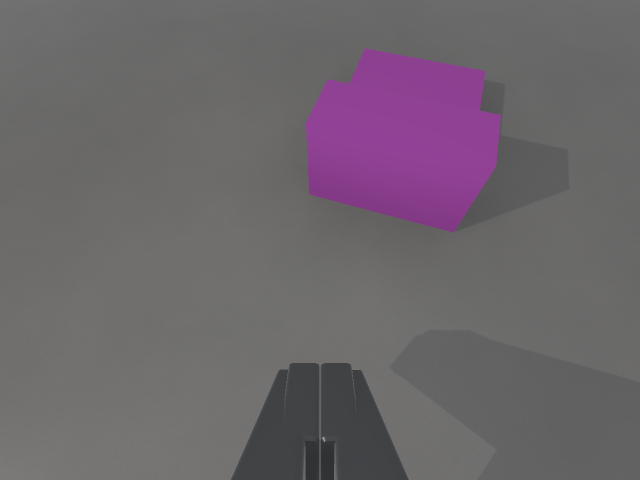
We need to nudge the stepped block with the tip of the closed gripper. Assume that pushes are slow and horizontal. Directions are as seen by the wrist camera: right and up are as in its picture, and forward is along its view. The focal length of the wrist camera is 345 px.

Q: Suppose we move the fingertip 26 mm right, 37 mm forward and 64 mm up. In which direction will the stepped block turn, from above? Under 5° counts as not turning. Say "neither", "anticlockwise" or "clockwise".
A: neither

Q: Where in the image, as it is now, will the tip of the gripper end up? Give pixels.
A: [397, 147]

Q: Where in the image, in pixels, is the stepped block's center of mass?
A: [401, 134]

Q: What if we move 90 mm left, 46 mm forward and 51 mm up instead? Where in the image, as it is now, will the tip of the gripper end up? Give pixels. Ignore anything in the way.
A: [68, 190]

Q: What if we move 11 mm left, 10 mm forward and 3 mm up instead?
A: [277, 356]

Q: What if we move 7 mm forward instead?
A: [320, 372]

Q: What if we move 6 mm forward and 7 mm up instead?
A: [320, 343]
